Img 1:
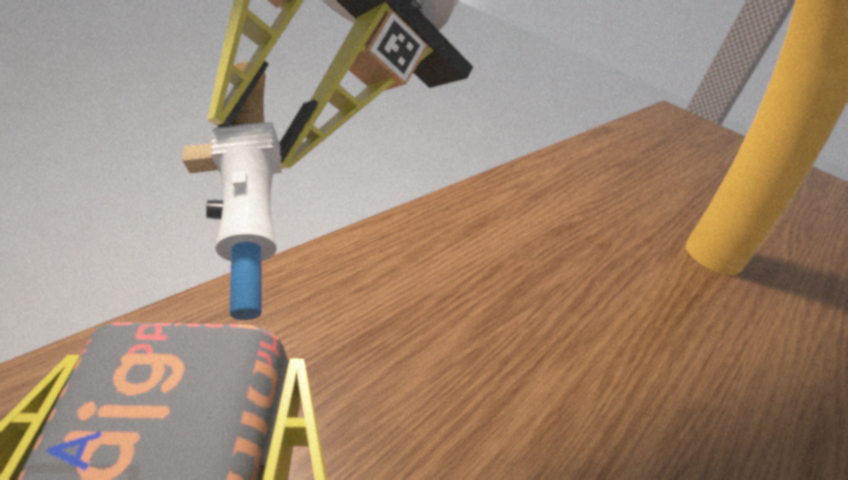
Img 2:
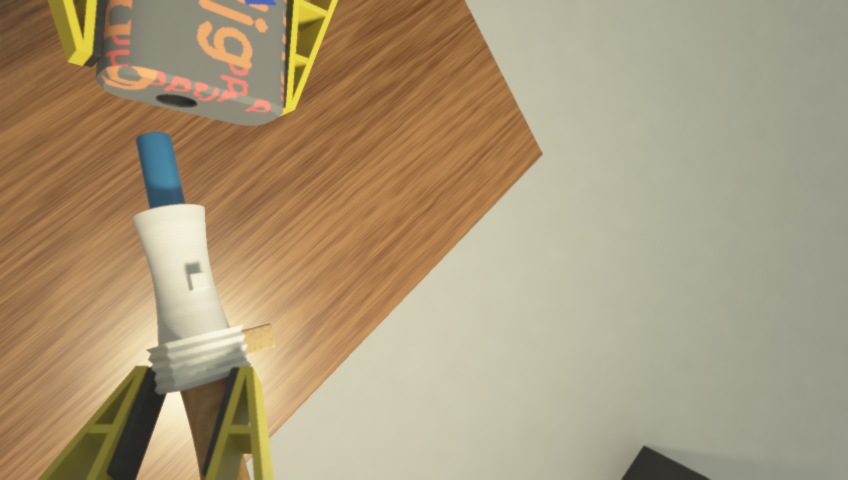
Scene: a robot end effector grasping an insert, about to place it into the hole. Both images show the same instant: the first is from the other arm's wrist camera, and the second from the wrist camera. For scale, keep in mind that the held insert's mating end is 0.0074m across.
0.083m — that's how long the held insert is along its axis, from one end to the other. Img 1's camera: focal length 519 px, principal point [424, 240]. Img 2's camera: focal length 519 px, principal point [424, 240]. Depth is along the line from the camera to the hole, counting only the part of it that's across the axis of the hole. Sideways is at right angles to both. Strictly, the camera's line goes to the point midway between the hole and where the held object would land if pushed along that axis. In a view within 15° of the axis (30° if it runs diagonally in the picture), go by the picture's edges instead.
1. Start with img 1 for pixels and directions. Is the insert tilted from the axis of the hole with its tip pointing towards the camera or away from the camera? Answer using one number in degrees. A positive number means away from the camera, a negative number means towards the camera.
7
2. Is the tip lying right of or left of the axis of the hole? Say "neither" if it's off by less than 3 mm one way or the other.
right
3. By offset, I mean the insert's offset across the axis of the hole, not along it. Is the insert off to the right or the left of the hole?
It's off to the right.
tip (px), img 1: [245, 314]
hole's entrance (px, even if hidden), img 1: [214, 348]
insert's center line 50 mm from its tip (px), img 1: [247, 153]
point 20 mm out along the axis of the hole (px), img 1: [236, 278]
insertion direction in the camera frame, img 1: [-0.01, 0.74, -0.67]
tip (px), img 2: [153, 138]
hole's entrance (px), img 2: [176, 101]
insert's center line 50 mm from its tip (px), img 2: [198, 353]
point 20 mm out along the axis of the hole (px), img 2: [172, 185]
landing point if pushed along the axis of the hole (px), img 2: [155, 96]
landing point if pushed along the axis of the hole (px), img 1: [235, 350]
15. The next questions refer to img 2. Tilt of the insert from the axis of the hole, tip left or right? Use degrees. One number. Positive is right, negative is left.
-13
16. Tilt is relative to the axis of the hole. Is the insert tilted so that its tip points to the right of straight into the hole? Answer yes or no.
no
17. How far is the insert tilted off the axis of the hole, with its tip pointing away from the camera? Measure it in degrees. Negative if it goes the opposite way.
7
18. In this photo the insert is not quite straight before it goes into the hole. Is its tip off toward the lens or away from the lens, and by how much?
Away from the lens, 7°
